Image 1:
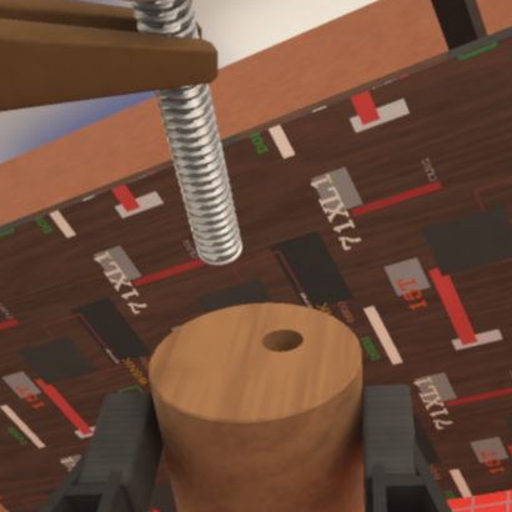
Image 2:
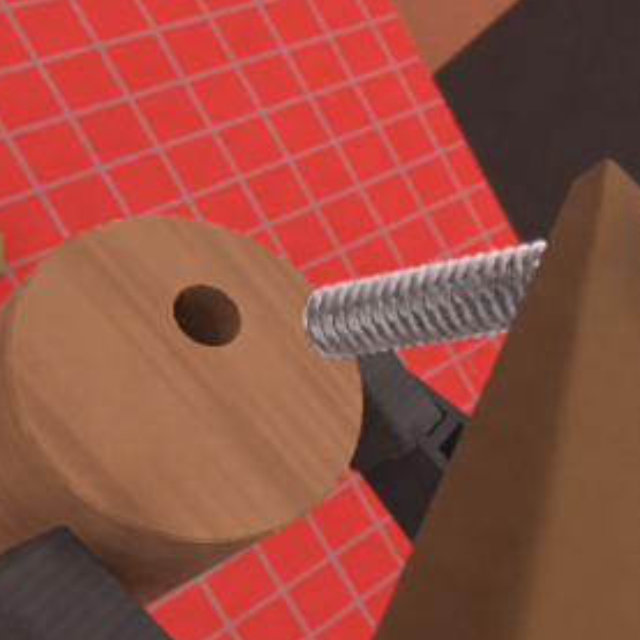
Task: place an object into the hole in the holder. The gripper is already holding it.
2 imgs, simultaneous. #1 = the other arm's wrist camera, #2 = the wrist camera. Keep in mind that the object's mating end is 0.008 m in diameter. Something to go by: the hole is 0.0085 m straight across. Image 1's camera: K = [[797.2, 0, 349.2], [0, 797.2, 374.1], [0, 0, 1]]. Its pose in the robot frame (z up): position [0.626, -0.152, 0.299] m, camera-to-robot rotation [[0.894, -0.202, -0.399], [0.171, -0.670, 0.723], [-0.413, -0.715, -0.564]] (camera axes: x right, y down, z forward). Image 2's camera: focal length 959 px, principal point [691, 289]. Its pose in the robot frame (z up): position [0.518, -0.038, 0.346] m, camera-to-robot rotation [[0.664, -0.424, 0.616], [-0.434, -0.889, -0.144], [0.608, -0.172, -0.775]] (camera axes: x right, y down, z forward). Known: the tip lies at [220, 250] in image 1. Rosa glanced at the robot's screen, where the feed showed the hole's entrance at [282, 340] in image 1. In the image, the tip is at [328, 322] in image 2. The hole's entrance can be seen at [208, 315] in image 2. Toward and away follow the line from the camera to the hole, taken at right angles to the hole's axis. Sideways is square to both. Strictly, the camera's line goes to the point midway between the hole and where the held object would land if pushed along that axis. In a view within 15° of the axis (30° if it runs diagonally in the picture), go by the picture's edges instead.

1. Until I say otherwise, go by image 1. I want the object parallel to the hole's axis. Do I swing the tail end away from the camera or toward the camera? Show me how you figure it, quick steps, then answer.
If it were straight, the object would be seen about 64° from end-on
It's seen about 46° from end-on
Its tail end leans 64 - 46 = 18° toward the camera, so its tip points away from the camera
So: Away
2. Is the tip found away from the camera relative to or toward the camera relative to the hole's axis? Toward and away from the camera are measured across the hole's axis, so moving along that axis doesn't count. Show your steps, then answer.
Image 1: tip at [220, 250], hole at [282, 340]
Image 2: tip at [328, 322], hole at [208, 315]
Let g be the gap along the axis, d the offset away from image 1's camera, and s the offset to the right in image 1
s ≈ -9.8 mm
In image 1 it looks 16.8 mm out along the axis: 0.85 g + 0.53 d + 0.02 s = 16.8
In image 2 it looks 8.4 mm across the axis (down is positive): -1.0 d - 0.08 s = 8.4
Solving: g = 24.7 mm, d = -7.6 mm
So: Toward
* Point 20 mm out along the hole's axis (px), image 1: [274, 251]
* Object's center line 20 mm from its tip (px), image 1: [199, 160]
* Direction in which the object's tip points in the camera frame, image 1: [0.04, 0.59, 0.81]
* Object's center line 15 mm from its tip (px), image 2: [441, 302]
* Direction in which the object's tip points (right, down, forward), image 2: [-0.90, 0.15, 0.41]
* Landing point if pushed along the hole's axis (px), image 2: [212, 409]
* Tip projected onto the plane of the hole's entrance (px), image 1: [236, 366]
